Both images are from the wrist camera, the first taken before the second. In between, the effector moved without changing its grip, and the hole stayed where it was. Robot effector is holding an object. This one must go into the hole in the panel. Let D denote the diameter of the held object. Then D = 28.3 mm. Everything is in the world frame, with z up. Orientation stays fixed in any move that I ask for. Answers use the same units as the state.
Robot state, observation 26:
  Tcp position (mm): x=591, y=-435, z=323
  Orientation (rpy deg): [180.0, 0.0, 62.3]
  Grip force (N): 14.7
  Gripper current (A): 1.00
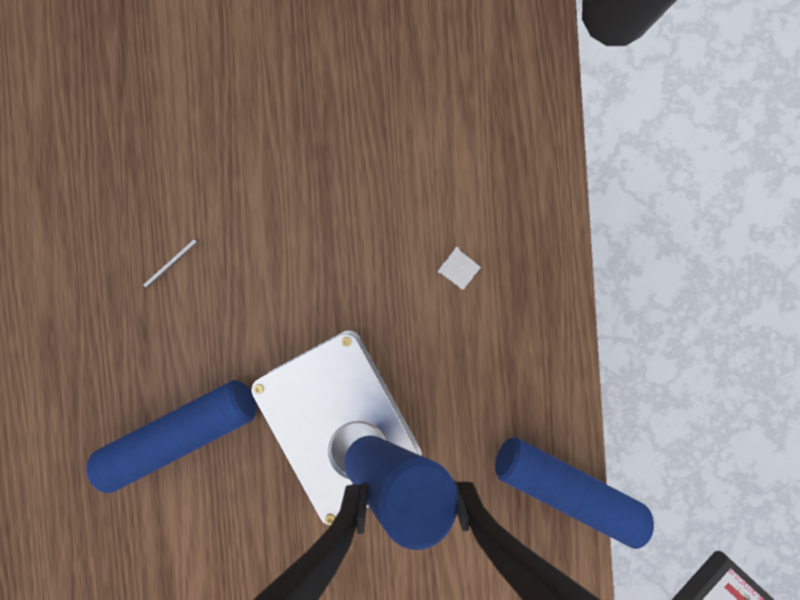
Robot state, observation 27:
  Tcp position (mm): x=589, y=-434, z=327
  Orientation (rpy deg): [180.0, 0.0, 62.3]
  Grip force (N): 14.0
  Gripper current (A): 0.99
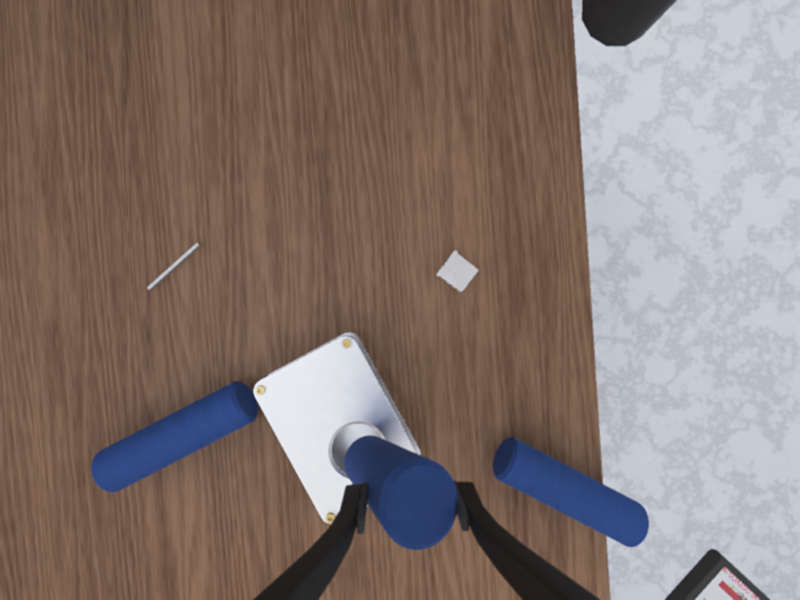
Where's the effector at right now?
x=589, y=-434, z=327
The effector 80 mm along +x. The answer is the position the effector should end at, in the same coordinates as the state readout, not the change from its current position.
x=669, y=-434, z=327
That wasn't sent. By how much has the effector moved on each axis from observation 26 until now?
x=-2, y=1, z=4
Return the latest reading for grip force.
14.0 N
